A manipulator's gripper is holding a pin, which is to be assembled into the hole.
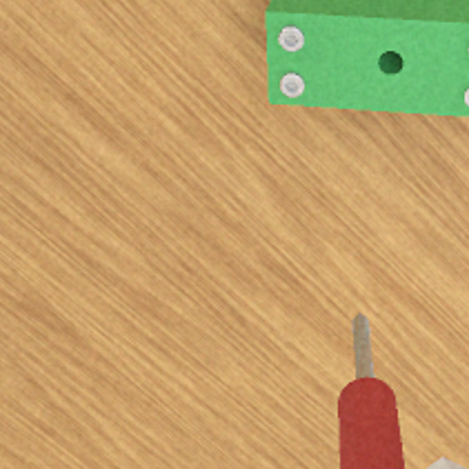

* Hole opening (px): (390, 63)
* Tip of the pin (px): (359, 312)
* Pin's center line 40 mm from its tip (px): (371, 451)
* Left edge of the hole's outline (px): (378, 60)
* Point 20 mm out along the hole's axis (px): (381, 107)
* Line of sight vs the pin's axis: 23°
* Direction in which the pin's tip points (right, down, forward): [0.00, -0.43, 0.90]
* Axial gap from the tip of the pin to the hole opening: 89.5 mm
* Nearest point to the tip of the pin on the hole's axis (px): (336, 323)
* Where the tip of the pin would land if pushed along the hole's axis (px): (407, 53)
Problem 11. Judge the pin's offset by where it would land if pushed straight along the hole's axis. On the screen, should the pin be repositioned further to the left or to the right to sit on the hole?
It should be repositioned further to the left.
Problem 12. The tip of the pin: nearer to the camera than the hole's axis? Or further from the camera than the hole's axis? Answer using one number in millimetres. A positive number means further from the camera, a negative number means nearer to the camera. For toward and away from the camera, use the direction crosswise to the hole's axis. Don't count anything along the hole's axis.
-2.9
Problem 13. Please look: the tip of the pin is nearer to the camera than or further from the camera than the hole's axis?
Nearer
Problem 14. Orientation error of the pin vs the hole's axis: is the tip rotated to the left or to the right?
Left
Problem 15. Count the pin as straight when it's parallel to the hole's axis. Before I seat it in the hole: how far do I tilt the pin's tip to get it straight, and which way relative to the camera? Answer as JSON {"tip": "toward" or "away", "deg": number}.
{"tip": "toward", "deg": 15}
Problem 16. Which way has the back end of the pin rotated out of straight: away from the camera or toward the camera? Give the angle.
Toward the camera, 15°
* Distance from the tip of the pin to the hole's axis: 4.2 mm
